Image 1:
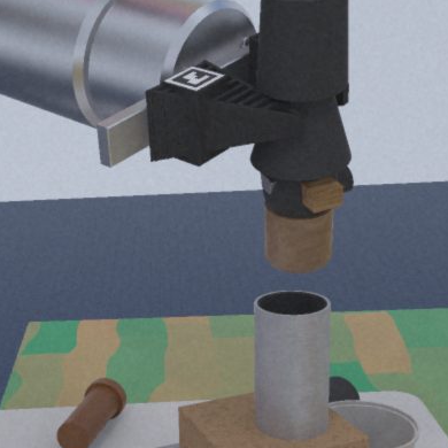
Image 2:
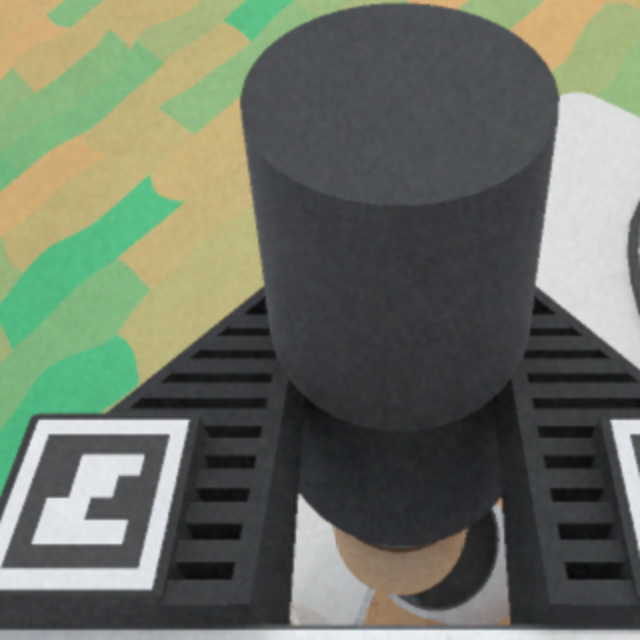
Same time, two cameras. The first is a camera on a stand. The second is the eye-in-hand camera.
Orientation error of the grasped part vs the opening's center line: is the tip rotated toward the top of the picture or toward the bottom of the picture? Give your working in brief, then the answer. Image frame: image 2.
Tip at (399, 522)
50 mm back along its center line: (399, 400)
If it were straight, that would be at (322, 464)
The difference has a component of 63.7 px toward the top of the picture
At about 7.15 px/mm, that's 63.7 / 7.15 = 8.9 mm
Its rear end leans asin(8.9 / 50) = 10° that way, so its tip points toward the bottom of the picture
Answer: Down
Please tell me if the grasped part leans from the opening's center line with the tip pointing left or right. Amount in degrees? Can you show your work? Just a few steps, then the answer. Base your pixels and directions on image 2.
Tip at (399, 522)
50 mm back along its center line: (399, 400)
If it were straight, that would be at (322, 464)
The difference has a component of 72.5 px right
At about 6.68 px/mm, that's 72.5 / 6.68 = 10.9 mm
Its rear end leans asin(10.9 / 50) = 13° that way, so its tip points left
Answer: Left, 13°
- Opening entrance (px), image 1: (292, 302)
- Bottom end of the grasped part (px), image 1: (297, 255)
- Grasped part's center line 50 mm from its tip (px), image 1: (300, 143)
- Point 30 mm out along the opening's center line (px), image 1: (292, 231)
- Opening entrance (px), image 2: (435, 536)
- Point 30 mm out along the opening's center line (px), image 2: (405, 512)
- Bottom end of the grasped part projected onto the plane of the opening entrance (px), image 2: (419, 536)
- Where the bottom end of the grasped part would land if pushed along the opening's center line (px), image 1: (297, 300)
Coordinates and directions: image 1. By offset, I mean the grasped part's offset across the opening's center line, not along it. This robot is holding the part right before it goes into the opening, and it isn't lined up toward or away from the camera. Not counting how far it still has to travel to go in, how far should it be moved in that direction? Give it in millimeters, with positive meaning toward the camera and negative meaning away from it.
+2.9 mm
